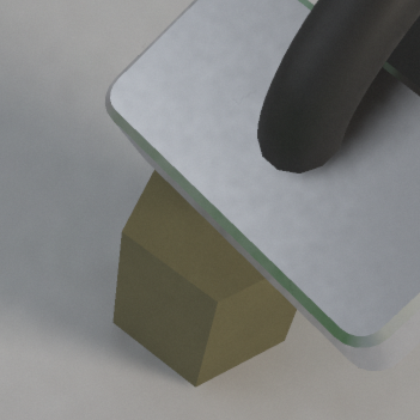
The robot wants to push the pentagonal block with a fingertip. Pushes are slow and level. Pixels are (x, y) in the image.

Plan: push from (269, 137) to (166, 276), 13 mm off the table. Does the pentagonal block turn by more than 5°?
Yes.
